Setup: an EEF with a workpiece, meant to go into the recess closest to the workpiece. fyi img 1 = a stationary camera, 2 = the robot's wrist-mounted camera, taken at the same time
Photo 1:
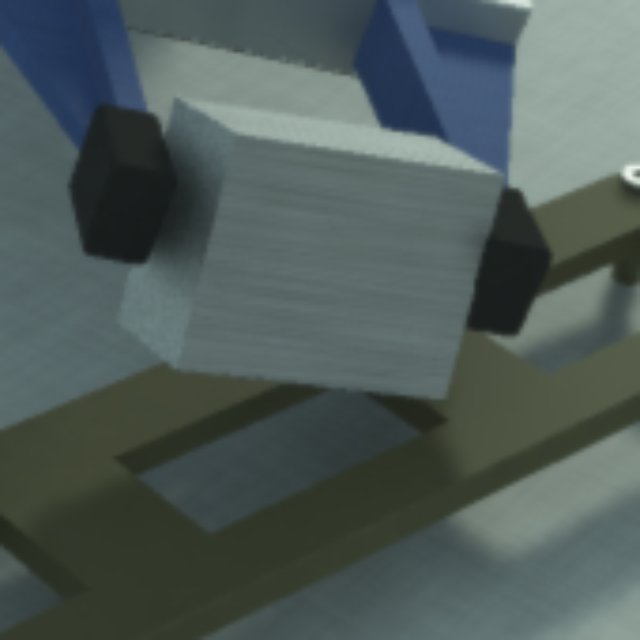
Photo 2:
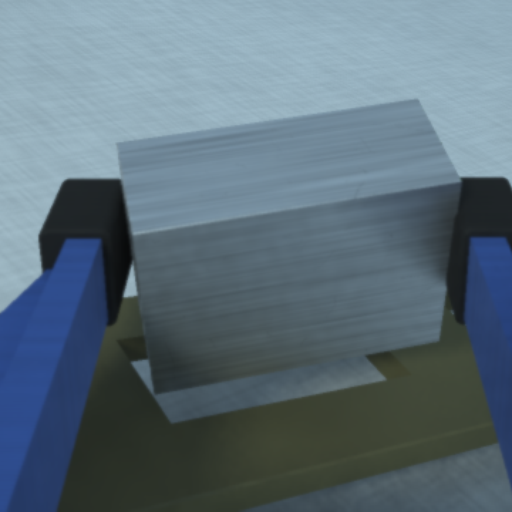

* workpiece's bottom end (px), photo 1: (280, 362)
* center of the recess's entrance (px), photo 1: (283, 439)
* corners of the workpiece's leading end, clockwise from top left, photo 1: (116, 323), (377, 354), (444, 400), (175, 370)
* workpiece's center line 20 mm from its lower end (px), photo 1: (317, 224)
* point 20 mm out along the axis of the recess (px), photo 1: (296, 316)
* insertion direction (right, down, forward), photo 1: [-0.05, 0.91, 0.40]
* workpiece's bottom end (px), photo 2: (286, 322)
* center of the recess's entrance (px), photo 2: (268, 357)
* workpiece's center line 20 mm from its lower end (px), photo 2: (285, 229)
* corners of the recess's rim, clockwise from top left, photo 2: (115, 339), (346, 306), (412, 374), (171, 423)
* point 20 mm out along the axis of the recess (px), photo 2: (298, 253)
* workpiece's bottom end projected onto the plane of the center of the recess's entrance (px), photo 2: (271, 373)
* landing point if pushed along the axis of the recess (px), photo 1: (274, 422)

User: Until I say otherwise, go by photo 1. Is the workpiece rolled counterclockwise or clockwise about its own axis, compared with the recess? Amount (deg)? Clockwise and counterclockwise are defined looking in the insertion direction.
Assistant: clockwise, 17 degrees

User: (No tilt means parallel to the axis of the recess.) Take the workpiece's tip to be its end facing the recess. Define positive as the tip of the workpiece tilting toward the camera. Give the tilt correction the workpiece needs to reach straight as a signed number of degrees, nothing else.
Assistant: -19

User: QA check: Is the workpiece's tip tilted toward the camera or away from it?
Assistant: The tip is tilted 19° toward the camera.

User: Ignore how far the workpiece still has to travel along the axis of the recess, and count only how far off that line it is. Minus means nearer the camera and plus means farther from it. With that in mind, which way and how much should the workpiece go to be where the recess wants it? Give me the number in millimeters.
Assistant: -3.8 mm

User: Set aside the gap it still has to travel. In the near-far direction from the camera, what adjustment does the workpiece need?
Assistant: Move it nearer the camera.

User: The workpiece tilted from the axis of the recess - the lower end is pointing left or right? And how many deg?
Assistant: left, 9 degrees

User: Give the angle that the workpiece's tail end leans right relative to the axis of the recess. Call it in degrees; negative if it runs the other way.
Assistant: +9

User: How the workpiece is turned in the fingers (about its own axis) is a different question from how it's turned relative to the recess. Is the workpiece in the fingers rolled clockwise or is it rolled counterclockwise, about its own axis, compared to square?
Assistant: counterclockwise
